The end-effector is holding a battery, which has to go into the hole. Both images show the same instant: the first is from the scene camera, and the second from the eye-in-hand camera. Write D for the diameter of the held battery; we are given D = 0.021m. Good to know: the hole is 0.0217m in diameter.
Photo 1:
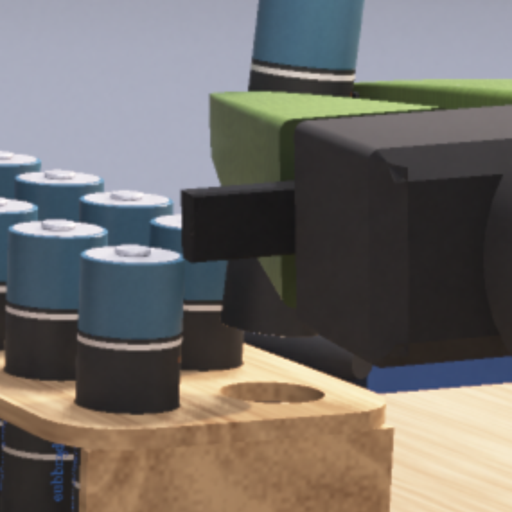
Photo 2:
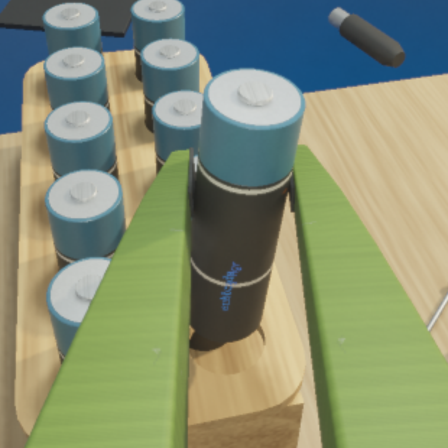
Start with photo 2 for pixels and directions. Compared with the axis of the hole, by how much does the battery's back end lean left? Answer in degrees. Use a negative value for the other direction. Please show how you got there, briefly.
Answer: Tip at (223, 309)
50 mm back along its center line: (244, 169)
If it were straight, that would be at (226, 168)
The difference has a component of 18.0 px right
At about 4.53 px/mm, that's 18.0 / 4.53 = 4.0 mm
Its back end leans asin(4.0 / 50) = 5° that way, so its tip points left
=> -5
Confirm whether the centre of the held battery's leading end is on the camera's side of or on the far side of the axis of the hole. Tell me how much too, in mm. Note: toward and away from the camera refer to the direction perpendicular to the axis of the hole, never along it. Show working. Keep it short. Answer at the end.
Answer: Photo 2: tip at (223, 309), hole at (226, 339)
Photo 1: tip at (271, 328), hole at (272, 392)
Let g be the gap along the axis, d the offset away from photo 2's camera, and s the offset to the right in photo 2
s ≈ -0.9 mm
In photo 2 it looks 7.7 mm out along the axis: 0.57 g + 0.82 d = 7.7
In photo 1 it looks 13.2 mm out along the axis: 0.98 g + 0.2 d + 0.06 s = 13.2
Solving: g = 13.5 mm, d = 0.0 mm
=> 0.0 mm
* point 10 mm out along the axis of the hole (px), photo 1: (274, 344)
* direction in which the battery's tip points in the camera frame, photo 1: [-0.09, 0.98, 0.18]
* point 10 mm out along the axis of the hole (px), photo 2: (226, 317)
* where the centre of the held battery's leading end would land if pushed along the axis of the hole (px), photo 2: (223, 339)
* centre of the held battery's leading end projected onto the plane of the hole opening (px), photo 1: (268, 392)
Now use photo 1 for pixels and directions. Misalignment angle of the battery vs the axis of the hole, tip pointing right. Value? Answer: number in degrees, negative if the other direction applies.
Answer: -4
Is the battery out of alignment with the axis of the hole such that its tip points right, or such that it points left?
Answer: left
